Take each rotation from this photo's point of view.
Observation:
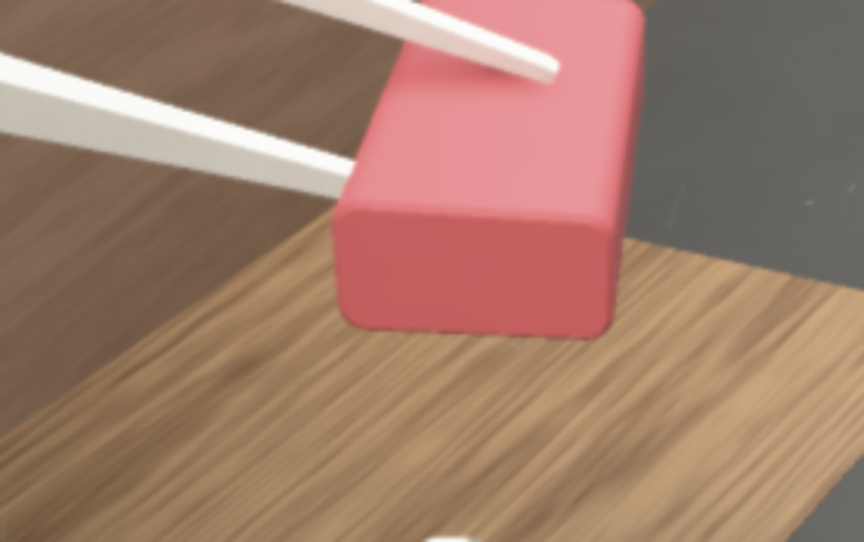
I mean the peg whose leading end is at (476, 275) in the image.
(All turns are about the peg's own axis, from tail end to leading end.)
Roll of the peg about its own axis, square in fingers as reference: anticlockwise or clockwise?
Anticlockwise
